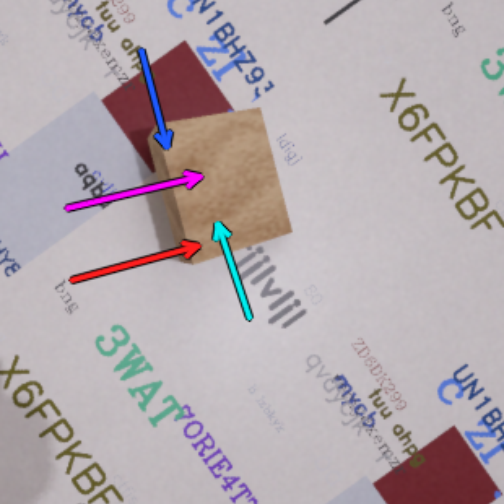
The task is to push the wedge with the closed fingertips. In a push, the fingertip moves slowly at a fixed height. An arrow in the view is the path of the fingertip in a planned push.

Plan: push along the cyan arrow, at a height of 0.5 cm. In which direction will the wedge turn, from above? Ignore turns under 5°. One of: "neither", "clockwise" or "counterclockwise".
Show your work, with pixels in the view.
The push goes from [249, 317] to [218, 224].
In the view, it goes mostly up.
The center of mass is at [209, 187].
The push's line passes through the center of mass.
Pushing up, through the center of mass, slides it with almost no turn.
Answer: neither
